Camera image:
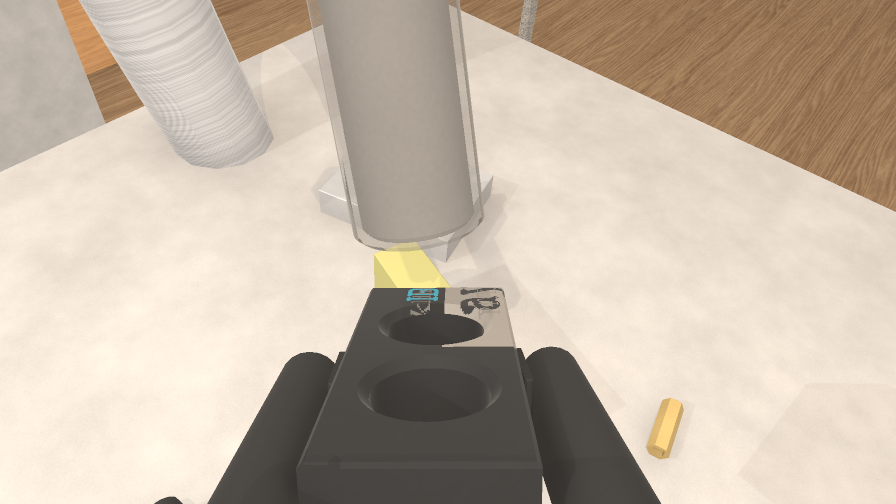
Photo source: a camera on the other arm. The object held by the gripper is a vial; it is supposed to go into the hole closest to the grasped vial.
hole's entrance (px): (429, 384)
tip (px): (419, 228)
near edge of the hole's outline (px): (430, 415)
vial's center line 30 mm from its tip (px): (388, 32)
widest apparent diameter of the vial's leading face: 118 px
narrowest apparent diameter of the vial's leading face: 39 px
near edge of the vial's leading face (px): (420, 249)
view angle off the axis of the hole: 63°
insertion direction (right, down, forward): [0.01, 0.97, 0.26]
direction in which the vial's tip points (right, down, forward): [0.13, 0.92, 0.37]
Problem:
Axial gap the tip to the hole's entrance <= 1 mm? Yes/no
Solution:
no
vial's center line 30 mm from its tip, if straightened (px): (415, 31)
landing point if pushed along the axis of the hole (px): (423, 402)
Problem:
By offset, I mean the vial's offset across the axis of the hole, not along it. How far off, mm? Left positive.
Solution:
1.1 mm
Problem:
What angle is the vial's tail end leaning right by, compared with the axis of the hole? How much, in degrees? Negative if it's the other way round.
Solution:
-7
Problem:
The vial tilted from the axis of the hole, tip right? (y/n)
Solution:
yes
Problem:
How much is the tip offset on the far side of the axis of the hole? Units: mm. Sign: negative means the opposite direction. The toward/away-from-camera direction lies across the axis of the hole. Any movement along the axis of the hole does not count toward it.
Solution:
-6.6
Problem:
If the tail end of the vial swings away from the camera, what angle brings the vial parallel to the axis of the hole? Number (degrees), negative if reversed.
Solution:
7
